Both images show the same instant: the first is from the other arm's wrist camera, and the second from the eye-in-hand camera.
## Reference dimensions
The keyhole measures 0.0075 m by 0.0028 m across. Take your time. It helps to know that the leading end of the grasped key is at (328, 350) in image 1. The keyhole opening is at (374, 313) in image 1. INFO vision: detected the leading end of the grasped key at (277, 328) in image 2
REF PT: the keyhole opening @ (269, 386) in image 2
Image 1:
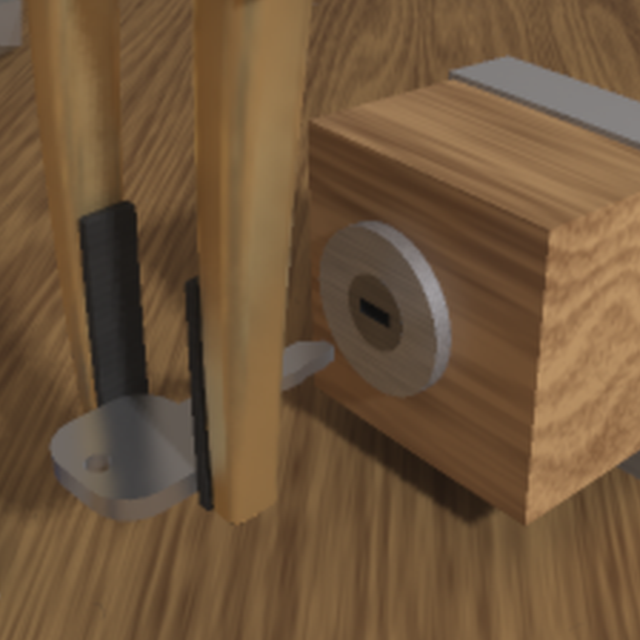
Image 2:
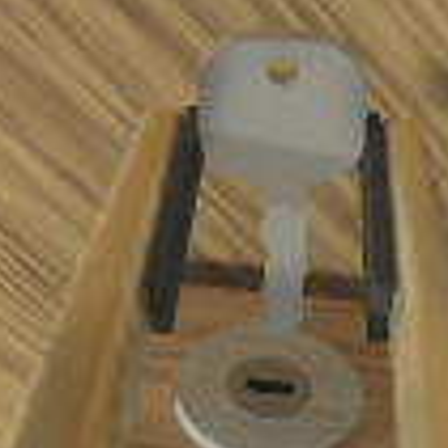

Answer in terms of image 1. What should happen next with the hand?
Swing the grasped key's back end 3° toward the top of the picture and 6° away from the viewer, pivoting on its tip. Shift the grasped key 2 mm toward the top of the picture and 2 mm toward the viewer. Then slide it straight in.
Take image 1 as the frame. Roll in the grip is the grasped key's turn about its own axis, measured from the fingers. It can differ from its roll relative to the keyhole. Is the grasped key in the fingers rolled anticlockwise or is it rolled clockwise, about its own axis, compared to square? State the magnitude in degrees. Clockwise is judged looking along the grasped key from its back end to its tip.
0°
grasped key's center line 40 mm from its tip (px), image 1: (125, 459)
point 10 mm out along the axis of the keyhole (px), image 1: (326, 334)
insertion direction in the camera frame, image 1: [0.66, -0.32, 0.68]
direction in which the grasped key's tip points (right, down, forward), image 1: [0.58, -0.34, 0.74]
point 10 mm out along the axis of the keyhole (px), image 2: (277, 340)
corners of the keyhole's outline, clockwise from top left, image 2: (245, 378), (293, 382), (293, 395), (244, 391)
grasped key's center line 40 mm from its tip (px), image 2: (282, 96)
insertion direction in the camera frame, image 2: [-0.15, 0.82, 0.56]
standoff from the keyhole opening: 10 mm
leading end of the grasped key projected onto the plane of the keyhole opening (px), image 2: (269, 373)
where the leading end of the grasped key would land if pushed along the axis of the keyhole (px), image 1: (375, 329)
